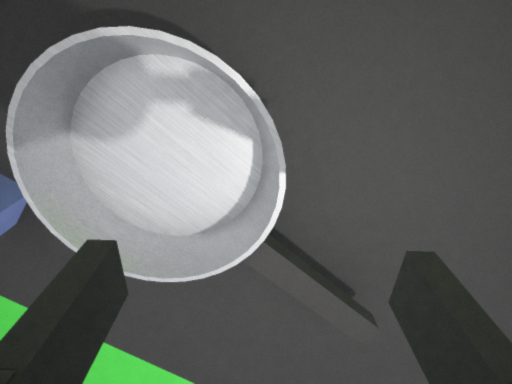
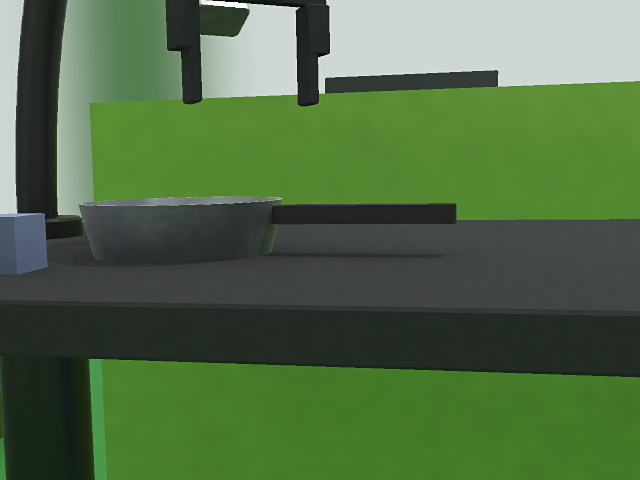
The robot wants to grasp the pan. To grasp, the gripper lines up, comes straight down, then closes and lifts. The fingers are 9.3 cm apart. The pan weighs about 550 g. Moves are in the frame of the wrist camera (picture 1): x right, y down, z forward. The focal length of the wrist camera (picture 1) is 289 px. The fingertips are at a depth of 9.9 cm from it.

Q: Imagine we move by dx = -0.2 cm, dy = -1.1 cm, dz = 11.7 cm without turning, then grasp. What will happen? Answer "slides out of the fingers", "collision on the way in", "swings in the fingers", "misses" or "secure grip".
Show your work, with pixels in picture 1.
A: Open fingertips: (192, 211) and (316, 216)
Their height above the table: 1.1 cm
Way in: clear.
The fingers overlap it by 3.1 cm from their tips.
Width at the pads: 2.7 cm
Once gripped, the pads press on it about 25° from head-on.
Weight: about 550 g
Center of mass: (176, 173), 6.5 cm horizontally from the middle of where it's gripped
That's more twist than the pads can resist.
Answer: swings in the fingers

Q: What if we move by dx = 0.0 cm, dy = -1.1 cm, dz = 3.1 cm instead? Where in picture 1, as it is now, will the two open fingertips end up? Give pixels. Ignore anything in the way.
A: (156, 223) and (361, 230)

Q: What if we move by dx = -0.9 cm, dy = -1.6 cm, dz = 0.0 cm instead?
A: (97, 218) and (367, 228)
